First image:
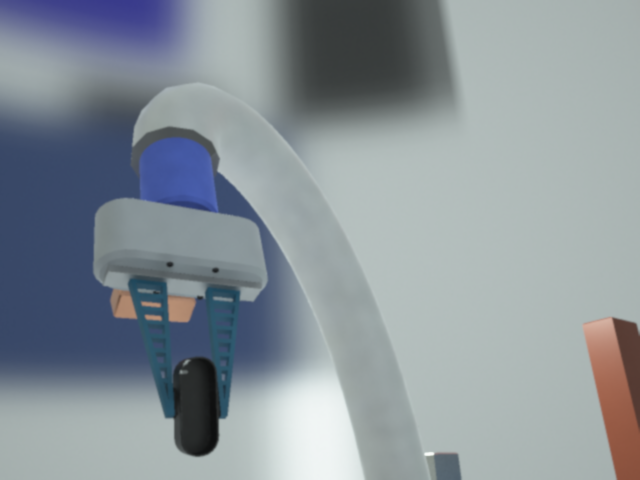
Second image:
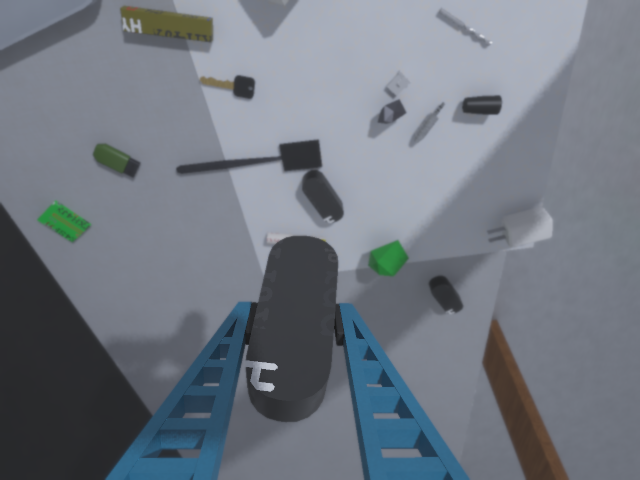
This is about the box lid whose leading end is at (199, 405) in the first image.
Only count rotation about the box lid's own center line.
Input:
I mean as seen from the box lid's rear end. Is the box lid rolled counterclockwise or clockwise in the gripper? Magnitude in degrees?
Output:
Clockwise, 6°
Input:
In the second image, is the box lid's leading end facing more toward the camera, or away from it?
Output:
Away
